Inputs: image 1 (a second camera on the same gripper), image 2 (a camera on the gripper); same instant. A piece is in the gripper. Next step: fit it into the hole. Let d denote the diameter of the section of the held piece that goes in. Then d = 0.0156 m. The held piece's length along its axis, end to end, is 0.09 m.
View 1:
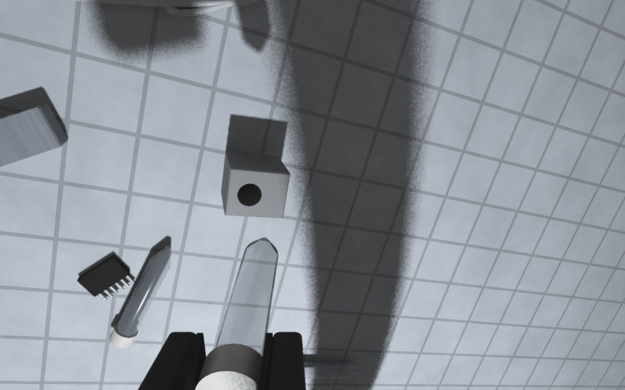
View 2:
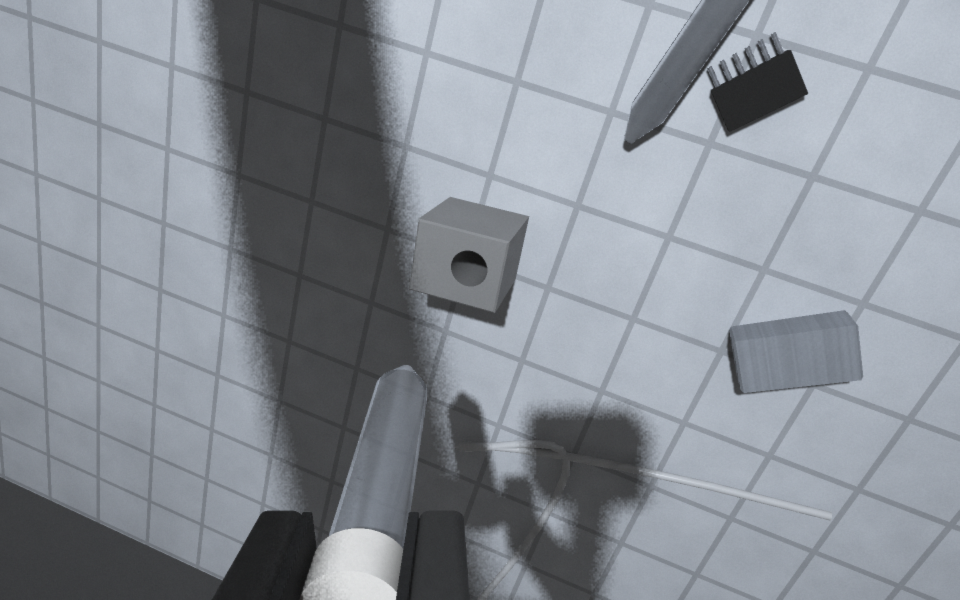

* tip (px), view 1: (264, 240)
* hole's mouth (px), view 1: (249, 195)
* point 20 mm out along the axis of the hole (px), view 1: (253, 206)
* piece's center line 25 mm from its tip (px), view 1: (258, 268)
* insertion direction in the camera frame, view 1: [-0.26, -0.35, 0.90]
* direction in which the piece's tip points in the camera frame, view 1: [0.00, -0.36, 0.93]
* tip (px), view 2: (406, 370)
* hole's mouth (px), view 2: (469, 268)
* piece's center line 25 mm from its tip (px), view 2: (396, 412)
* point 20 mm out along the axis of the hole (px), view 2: (455, 284)
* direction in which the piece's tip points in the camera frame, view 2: [0.00, -0.36, 0.93]
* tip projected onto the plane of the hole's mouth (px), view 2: (474, 283)
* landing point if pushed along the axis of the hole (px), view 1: (245, 185)

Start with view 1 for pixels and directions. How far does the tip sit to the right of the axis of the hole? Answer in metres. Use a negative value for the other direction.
-0.0005

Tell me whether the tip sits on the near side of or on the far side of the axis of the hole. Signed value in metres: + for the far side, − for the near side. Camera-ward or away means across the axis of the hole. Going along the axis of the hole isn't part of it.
-0.0071

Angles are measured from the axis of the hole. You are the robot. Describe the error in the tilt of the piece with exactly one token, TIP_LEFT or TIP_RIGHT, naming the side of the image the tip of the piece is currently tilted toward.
TIP_RIGHT

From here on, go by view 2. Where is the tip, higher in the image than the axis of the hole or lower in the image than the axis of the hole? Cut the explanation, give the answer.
lower

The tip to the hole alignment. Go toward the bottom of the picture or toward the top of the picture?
up
